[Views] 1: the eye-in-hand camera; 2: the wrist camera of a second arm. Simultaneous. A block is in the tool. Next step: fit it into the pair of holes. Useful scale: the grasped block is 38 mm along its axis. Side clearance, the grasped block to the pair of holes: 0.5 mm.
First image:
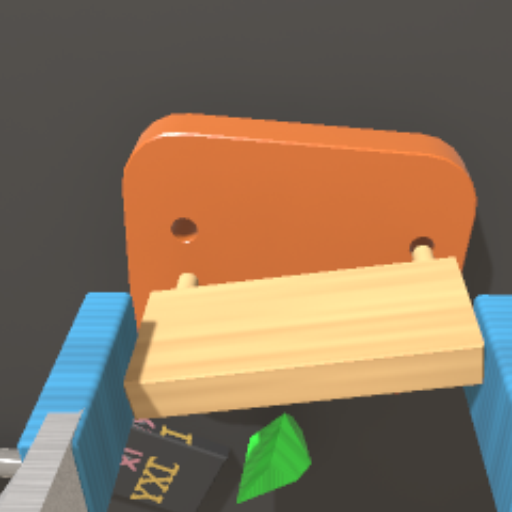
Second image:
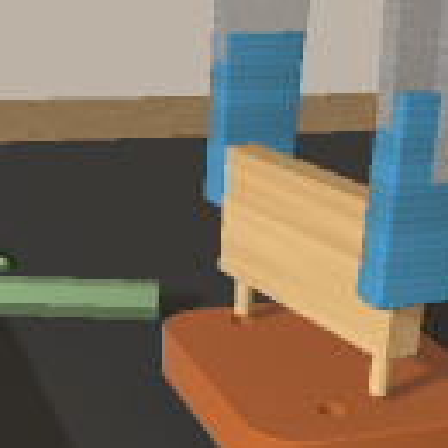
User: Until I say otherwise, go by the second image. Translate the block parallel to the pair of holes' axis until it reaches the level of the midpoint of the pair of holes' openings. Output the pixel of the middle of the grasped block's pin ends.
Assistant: [304, 357]

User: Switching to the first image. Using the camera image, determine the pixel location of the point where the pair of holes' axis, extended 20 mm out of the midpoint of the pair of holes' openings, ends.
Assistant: [304, 292]

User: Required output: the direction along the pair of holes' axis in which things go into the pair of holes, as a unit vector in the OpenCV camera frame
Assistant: [-0.01, -0.60, 0.80]

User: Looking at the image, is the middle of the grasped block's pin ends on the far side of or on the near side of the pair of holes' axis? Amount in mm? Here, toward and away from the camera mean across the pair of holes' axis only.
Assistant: 5.3 mm to the far side

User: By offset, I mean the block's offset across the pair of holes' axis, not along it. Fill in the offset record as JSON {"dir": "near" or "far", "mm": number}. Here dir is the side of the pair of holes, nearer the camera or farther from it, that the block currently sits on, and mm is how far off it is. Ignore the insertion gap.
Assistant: {"dir": "far", "mm": 5.3}

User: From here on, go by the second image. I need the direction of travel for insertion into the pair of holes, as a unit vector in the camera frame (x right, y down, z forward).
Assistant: [-0.05, 0.89, 0.46]

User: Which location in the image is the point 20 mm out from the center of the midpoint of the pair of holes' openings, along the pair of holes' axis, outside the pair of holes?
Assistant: [290, 272]

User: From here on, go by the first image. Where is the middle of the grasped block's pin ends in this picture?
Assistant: [304, 266]

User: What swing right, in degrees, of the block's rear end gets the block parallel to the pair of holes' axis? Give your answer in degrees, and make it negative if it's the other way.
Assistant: 0

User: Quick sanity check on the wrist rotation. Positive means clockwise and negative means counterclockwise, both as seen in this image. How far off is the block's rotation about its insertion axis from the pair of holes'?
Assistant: -12°

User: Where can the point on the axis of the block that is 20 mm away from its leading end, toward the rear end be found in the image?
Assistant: [304, 321]

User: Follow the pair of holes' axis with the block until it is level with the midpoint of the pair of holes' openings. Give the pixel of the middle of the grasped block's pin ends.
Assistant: [304, 262]

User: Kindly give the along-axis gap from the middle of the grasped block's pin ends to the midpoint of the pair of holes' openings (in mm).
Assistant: 1.5

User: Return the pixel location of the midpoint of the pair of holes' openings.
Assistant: [304, 239]

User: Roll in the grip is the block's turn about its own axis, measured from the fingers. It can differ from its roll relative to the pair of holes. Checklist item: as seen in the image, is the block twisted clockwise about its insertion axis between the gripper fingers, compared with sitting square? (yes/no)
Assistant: No

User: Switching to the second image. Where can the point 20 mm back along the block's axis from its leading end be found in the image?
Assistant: [314, 262]

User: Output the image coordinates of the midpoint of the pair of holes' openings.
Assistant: [283, 361]

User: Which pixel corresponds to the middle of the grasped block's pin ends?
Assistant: [305, 351]

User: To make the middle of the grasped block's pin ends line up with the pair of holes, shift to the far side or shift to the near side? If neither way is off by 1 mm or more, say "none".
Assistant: Near side

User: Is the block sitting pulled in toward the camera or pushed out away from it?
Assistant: Pushed out away from the camera, 2.7 mm.

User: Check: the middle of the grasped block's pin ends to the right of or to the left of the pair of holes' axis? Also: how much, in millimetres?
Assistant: 4.6 mm right

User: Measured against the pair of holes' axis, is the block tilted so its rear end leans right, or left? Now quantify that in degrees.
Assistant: 0°
